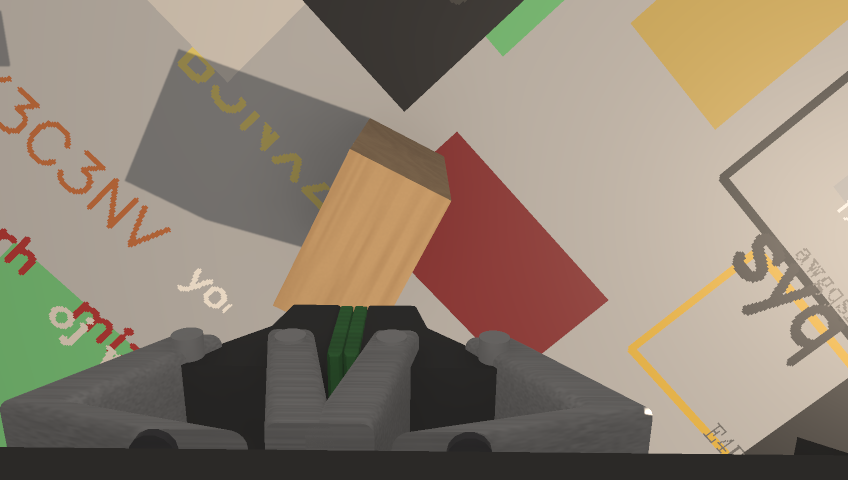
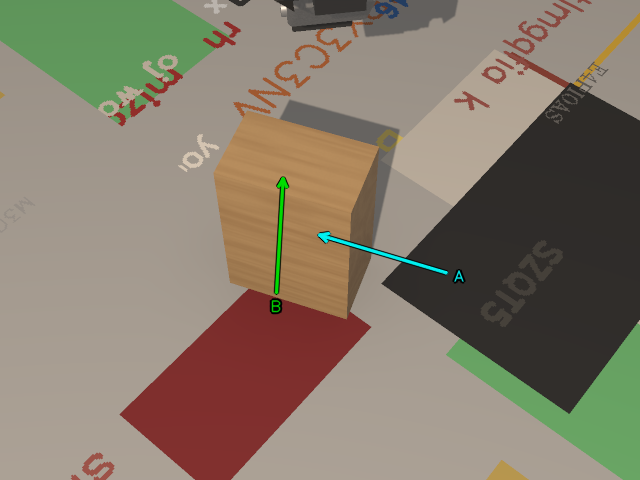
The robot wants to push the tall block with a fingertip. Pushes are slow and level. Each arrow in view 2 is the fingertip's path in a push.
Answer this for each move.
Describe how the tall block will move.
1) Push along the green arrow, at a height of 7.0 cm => It starts to tip over.
